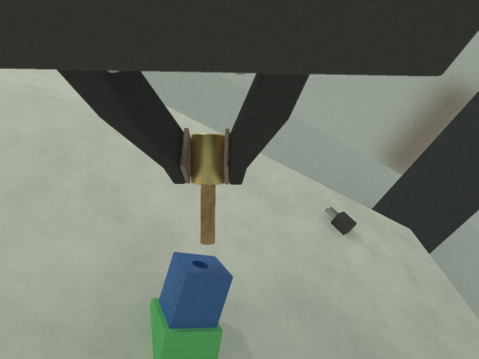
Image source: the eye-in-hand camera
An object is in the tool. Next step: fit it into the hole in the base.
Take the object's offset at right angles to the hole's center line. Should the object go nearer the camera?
No

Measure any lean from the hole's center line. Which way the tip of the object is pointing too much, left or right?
It points too much to the right.

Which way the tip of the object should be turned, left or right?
It should be turned to the left.

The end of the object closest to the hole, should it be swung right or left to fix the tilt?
It should be swung left.
